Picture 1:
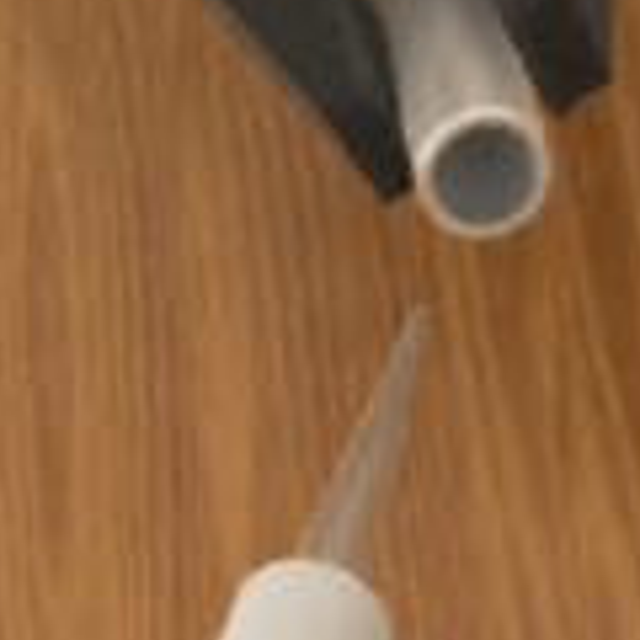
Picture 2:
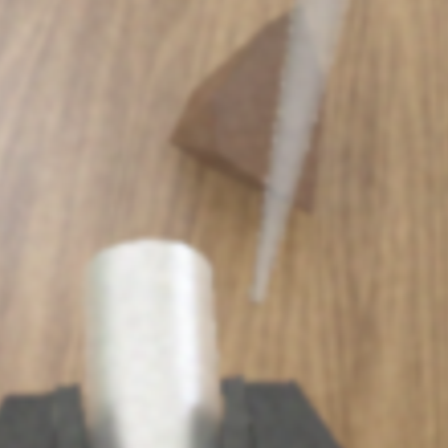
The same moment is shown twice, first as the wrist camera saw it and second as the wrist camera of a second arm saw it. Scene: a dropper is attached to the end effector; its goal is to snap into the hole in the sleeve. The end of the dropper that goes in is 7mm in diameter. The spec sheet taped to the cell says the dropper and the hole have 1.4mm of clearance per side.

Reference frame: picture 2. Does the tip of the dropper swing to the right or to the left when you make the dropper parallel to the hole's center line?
Right

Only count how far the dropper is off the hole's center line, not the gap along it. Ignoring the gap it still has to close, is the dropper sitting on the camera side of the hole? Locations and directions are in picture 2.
No

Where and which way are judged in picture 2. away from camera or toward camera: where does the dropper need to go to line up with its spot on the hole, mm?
toward camera, 9.1 mm

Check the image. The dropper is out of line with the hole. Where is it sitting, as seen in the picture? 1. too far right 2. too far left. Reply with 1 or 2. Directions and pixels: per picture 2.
1

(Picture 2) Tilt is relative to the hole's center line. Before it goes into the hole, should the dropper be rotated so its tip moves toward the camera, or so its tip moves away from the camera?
It should be rotated so its tip moves toward the camera.

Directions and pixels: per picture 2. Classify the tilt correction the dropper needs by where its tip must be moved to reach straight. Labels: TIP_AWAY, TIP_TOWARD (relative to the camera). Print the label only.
TIP_TOWARD

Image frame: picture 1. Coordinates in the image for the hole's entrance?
x=485, y=176

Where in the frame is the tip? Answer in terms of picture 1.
x=423, y=310

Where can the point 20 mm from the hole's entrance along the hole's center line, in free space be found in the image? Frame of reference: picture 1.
x=516, y=295

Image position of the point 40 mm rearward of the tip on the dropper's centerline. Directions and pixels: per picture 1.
x=329, y=579

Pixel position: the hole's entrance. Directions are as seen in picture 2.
x=147, y=270

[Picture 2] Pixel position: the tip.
x=255, y=304

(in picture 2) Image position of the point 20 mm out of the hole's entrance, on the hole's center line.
x=138, y=93

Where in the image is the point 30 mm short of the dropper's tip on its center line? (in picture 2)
x=311, y=43

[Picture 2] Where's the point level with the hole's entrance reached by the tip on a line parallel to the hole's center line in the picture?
x=256, y=307

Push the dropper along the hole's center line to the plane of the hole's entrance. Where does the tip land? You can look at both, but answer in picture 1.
x=423, y=308

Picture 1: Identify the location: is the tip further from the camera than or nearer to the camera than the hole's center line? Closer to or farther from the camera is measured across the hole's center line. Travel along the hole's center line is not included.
Further

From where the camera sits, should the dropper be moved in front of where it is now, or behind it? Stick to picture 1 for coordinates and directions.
in front
